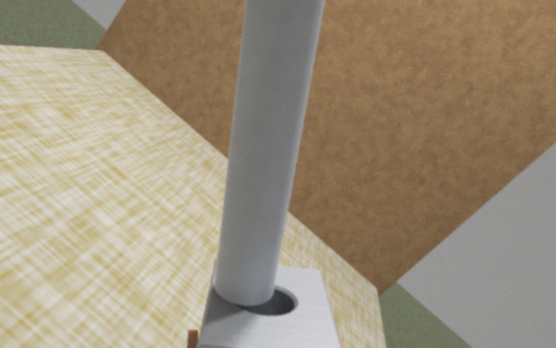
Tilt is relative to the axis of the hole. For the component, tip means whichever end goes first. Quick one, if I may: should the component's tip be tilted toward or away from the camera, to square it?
Toward
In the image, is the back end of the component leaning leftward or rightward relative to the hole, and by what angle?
Rightward, 1.8°
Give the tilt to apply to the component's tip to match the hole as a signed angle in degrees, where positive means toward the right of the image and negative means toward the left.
+1.8°
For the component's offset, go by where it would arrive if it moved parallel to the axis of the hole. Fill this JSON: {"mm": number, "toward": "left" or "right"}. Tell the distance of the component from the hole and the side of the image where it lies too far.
{"mm": 4.6, "toward": "left"}
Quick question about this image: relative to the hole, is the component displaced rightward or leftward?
It's displaced leftward.
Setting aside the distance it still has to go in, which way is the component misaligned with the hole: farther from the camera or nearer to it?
Farther
